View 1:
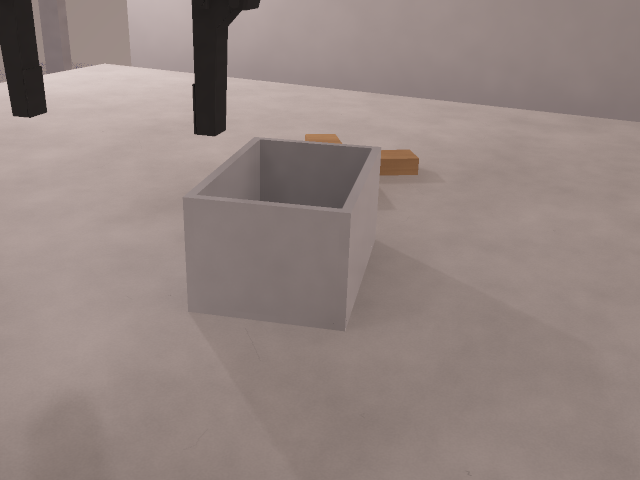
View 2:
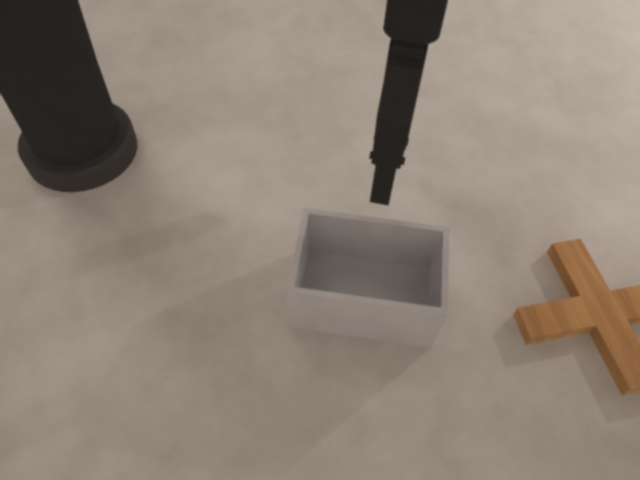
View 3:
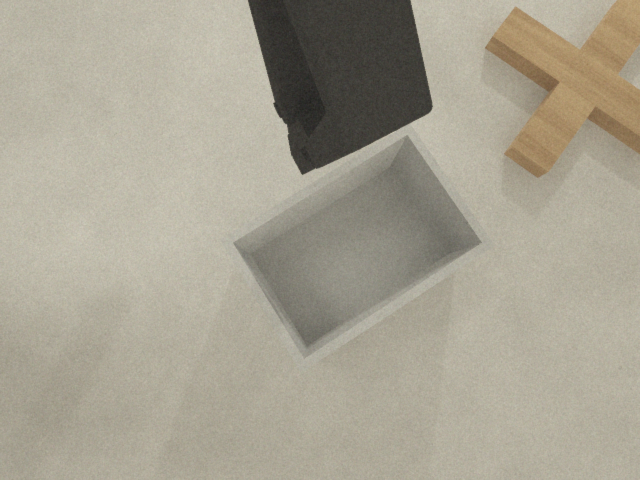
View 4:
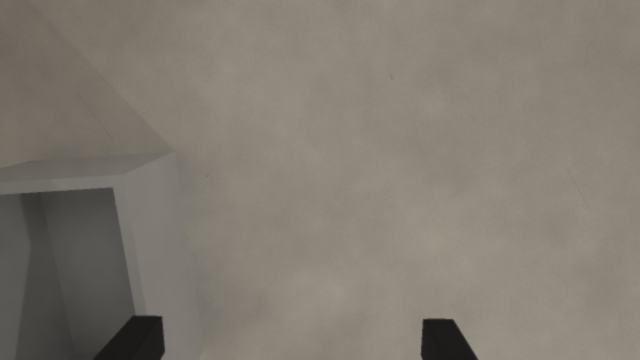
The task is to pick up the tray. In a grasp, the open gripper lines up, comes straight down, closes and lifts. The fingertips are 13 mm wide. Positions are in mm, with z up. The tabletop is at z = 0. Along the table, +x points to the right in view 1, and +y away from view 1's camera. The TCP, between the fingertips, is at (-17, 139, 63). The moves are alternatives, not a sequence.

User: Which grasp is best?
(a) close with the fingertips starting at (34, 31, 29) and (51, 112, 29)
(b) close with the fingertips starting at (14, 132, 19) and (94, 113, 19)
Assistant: (a)
